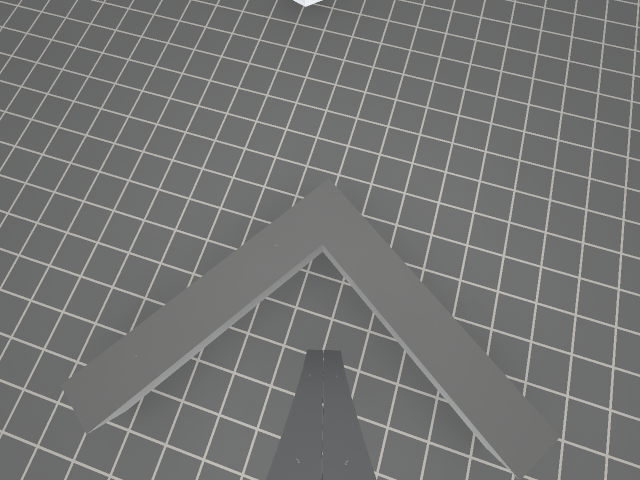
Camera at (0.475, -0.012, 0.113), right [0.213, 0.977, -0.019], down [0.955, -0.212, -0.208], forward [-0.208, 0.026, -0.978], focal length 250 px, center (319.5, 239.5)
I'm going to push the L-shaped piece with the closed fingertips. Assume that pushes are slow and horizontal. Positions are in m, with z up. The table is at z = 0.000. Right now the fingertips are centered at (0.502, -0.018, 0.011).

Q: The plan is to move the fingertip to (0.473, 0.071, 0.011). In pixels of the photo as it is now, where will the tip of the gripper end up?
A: (523, 243)

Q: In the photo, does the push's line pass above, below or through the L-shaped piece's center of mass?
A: Below it

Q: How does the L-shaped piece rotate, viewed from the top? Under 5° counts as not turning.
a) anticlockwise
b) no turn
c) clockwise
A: a

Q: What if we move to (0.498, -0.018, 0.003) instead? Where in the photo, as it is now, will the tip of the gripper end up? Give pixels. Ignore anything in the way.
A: (321, 352)

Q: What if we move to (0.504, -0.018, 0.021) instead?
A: (326, 383)
